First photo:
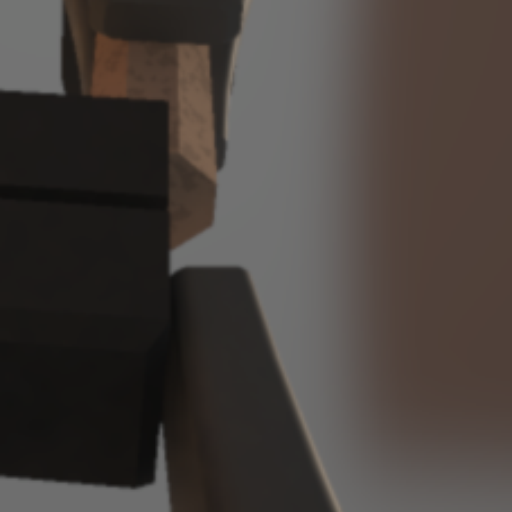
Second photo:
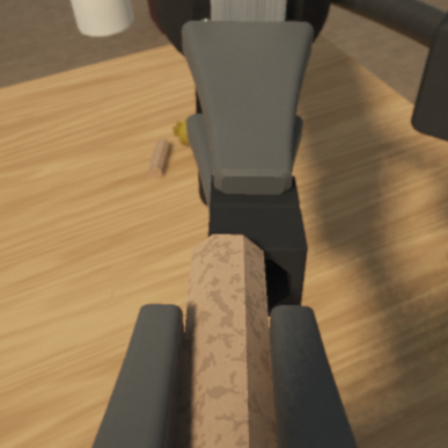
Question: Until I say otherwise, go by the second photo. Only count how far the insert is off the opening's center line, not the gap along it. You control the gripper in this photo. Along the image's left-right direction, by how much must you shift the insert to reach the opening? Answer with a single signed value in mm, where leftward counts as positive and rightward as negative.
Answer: -5 mm

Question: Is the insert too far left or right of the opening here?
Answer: left

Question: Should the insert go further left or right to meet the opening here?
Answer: right

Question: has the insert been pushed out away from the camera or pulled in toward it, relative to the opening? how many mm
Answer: pulled in toward the camera, 8 mm

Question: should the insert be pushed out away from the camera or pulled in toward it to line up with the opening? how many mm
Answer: pushed out away from the camera, 8 mm

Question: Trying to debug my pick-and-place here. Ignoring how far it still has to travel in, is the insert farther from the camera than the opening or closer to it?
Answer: Closer
